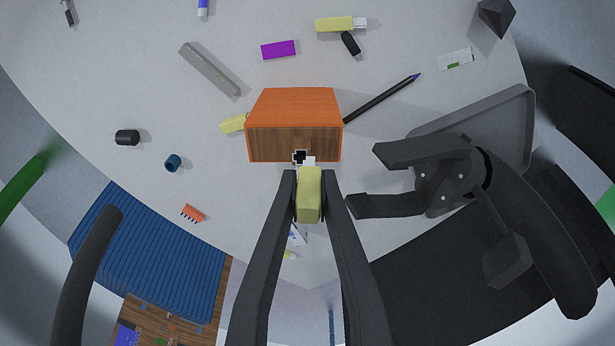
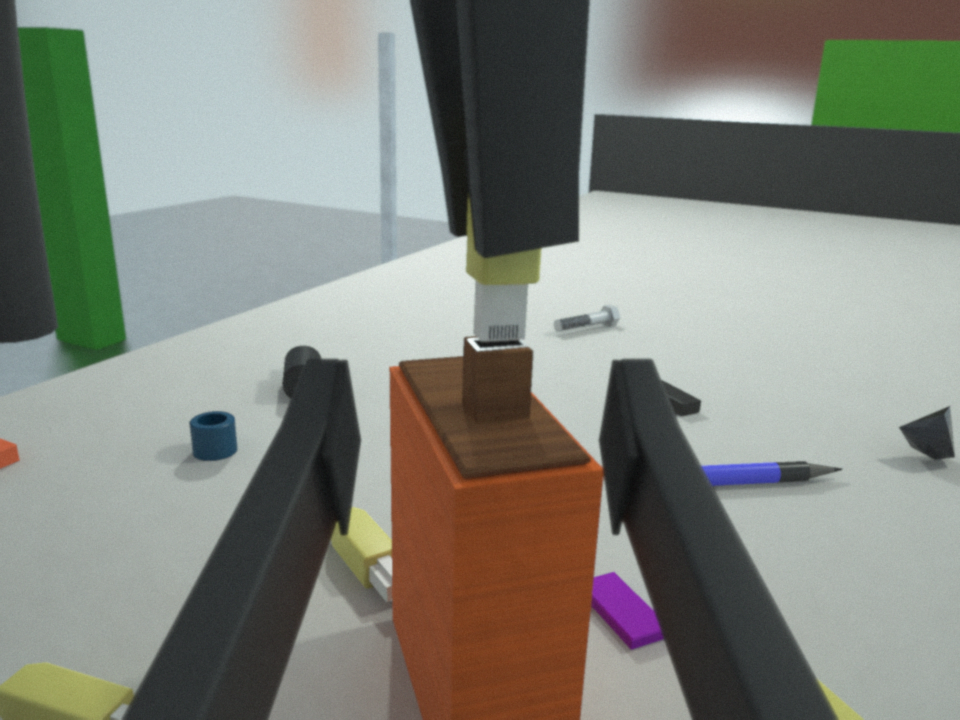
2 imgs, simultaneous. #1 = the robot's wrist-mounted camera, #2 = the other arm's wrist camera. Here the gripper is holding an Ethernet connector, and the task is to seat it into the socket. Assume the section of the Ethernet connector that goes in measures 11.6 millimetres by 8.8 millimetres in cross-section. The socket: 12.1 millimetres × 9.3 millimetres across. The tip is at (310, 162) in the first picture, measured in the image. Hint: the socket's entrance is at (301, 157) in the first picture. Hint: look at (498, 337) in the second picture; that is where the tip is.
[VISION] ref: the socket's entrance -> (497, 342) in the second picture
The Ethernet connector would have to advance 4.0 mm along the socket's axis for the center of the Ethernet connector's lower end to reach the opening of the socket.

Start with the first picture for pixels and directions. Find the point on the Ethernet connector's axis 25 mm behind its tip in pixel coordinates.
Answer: (309, 184)
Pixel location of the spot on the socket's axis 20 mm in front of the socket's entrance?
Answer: (300, 173)
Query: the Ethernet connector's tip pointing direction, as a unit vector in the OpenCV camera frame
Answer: [0.03, -0.58, 0.81]
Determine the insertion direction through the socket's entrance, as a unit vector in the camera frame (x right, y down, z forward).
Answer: [0.00, -0.60, 0.80]
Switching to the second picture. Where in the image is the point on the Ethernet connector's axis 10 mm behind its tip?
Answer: (500, 298)
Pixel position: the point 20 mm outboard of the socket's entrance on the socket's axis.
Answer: (500, 268)
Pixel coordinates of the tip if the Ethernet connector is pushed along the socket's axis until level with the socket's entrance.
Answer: (498, 352)
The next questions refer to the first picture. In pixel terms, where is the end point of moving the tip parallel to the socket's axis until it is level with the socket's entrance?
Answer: (310, 159)
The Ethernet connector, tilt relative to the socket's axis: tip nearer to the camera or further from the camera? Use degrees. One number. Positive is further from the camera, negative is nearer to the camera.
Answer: 1
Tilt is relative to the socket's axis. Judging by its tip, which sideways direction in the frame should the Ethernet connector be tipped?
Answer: Left
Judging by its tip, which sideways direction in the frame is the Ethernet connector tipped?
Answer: Right
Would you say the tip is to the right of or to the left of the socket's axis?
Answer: right
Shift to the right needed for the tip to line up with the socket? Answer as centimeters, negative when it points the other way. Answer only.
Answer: -0.69
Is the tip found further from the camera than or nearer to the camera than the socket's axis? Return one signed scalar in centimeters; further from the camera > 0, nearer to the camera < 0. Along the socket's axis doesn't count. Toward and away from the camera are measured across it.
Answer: 0.20
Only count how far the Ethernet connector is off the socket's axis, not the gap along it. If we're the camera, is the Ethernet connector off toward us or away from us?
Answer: away from us
